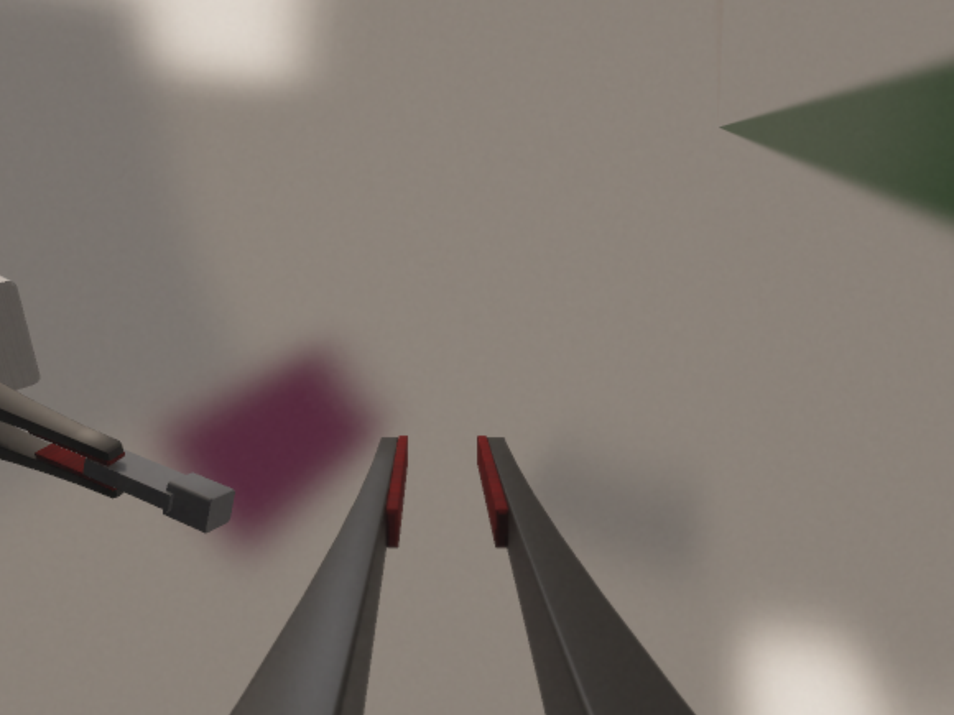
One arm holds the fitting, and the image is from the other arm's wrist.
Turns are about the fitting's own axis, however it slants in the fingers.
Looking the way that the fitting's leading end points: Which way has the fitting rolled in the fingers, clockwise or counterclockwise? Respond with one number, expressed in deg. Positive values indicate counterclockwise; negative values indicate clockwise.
19
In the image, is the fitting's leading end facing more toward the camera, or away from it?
toward
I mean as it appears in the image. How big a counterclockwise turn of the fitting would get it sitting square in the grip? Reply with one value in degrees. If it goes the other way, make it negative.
19
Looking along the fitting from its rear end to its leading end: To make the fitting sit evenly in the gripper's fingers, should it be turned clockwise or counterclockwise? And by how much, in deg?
19° clockwise
